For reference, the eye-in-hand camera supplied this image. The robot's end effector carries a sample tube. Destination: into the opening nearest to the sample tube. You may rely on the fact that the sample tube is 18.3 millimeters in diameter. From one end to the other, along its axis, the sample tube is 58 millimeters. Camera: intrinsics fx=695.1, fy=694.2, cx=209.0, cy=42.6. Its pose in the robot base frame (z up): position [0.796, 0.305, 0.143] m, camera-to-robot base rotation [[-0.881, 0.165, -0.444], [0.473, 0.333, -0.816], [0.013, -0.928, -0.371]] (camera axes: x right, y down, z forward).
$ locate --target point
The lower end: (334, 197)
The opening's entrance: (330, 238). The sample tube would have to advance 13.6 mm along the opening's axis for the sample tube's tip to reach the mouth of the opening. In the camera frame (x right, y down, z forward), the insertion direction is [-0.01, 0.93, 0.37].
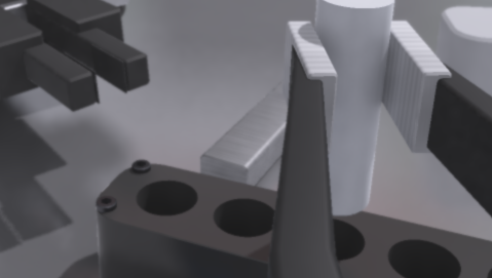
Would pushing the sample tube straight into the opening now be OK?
Yes. It's lined up and straight, so slide it straight in.
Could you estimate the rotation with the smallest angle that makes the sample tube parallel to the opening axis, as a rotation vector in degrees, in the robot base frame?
[1, 0, 0]
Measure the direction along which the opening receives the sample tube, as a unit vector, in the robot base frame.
[0.00, 0.00, -1.00]
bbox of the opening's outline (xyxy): [297, 218, 365, 260]
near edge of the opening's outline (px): (328, 260)
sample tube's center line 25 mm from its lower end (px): (343, 117)
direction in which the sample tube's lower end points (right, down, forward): [-0.02, 0.92, 0.38]
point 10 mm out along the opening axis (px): (333, 208)
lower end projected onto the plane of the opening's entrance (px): (330, 238)
